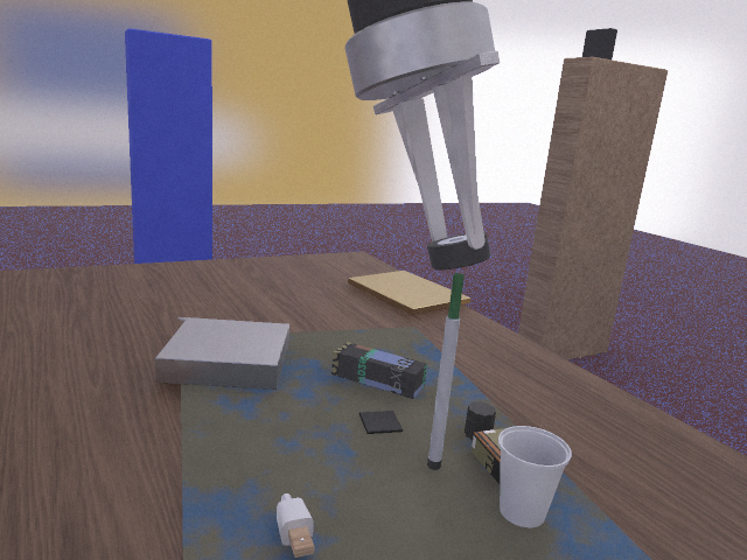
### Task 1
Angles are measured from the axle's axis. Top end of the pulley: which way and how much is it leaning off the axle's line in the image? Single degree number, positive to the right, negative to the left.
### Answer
-18°
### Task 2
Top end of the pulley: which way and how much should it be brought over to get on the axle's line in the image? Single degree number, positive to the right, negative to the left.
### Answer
18°
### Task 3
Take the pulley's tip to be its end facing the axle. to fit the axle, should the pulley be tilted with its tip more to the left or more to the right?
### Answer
left
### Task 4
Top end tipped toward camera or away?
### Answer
away
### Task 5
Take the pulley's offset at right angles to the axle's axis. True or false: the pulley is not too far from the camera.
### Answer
True
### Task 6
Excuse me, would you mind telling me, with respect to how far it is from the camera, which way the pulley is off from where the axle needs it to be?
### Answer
Too near the camera
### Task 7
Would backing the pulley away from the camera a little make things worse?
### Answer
No
